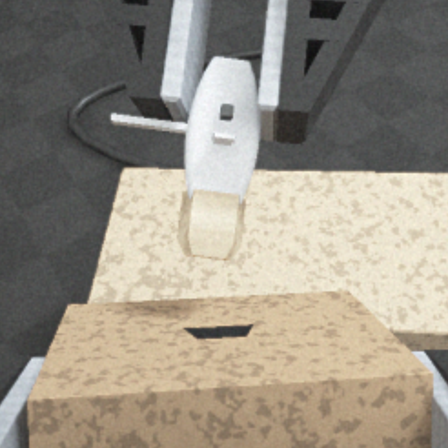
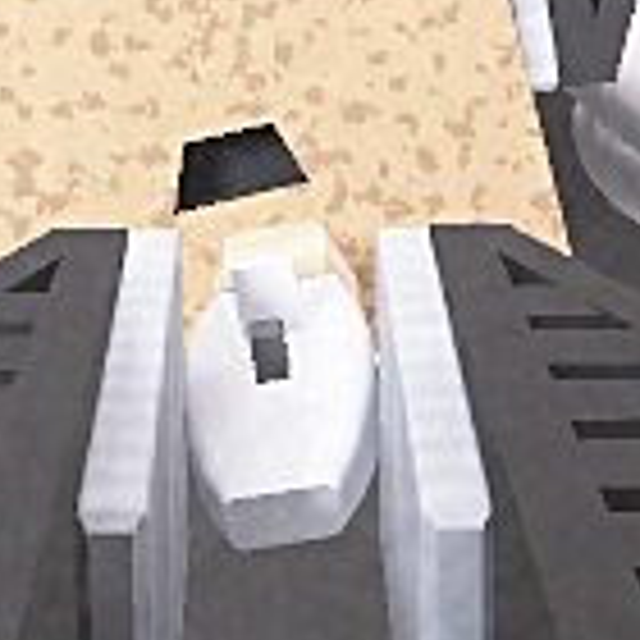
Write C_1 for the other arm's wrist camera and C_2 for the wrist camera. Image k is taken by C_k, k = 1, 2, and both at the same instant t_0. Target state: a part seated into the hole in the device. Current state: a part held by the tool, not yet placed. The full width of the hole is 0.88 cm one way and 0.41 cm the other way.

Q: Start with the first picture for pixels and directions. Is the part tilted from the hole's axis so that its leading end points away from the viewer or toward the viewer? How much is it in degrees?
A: toward, 17°

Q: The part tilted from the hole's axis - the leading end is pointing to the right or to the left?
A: left

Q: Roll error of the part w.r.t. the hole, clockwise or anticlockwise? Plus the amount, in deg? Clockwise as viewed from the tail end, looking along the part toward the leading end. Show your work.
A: Across its leading end, its midline runs from (185, 254) to (231, 260)
Matched to the hole, that would run from (185, 254) to (230, 260)
So it's rolled about 2° clockwise
So: clockwise, 2°

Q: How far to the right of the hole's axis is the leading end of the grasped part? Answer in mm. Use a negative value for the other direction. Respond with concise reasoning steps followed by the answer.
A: Leading end at (208, 257), hole at (220, 332)
Gap along the axis ≈ 8.1 mm
Pushed straight in, it lands at (209, 320)
Its miss has a component of 10.7 px to the left
Scale that way ≈ 8.15 px/mm
Offset = 10.7 / 8.15 = 1.3 mm
So: -1.3

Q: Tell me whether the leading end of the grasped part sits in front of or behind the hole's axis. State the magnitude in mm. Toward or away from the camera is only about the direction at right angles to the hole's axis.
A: behind, 4.3 mm
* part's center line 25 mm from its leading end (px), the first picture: (230, 68)
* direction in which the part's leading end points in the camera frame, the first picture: [-0.11, 0.97, -0.21]
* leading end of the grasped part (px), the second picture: (279, 248)
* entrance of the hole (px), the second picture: (235, 165)
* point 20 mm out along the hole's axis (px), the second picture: (266, 195)
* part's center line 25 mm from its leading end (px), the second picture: (283, 504)
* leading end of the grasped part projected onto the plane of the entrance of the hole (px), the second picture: (265, 232)
